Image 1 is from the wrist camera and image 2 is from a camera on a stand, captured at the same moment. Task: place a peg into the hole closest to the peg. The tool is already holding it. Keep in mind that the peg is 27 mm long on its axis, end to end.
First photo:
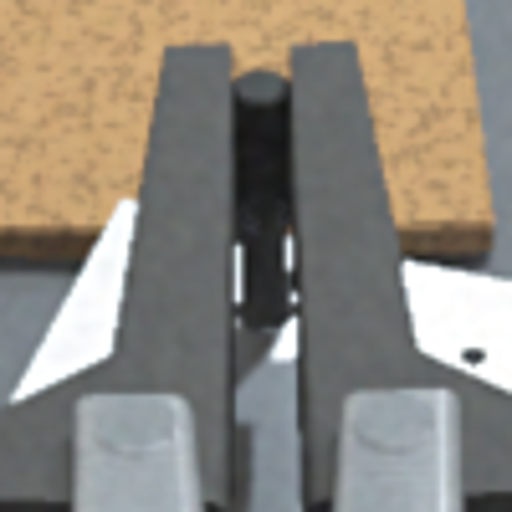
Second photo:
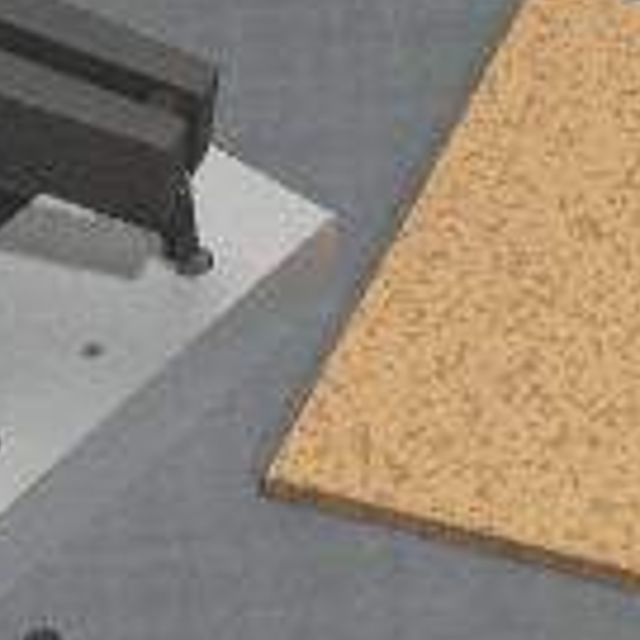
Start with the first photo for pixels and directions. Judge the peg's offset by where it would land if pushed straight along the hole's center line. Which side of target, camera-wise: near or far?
Near.
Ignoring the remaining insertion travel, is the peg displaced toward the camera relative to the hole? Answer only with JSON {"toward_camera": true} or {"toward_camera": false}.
{"toward_camera": true}
